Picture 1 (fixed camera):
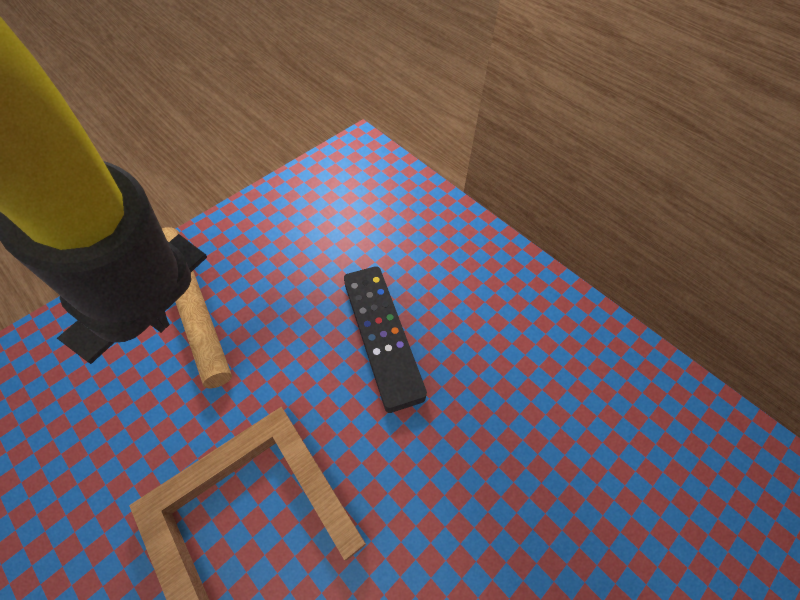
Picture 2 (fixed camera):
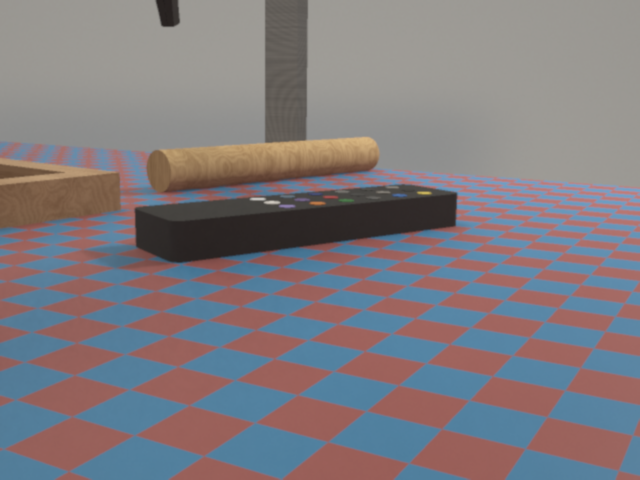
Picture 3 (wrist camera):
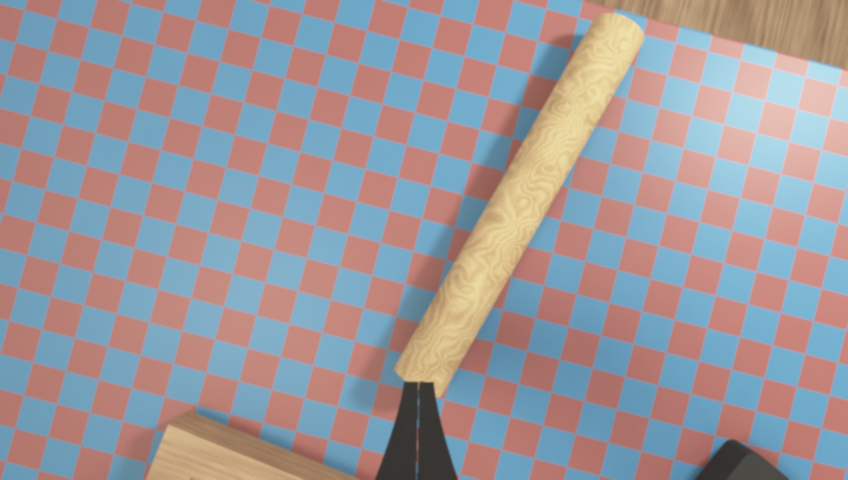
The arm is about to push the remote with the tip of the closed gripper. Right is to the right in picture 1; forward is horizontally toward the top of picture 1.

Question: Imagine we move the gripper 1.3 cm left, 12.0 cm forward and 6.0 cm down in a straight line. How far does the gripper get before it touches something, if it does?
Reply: All the way
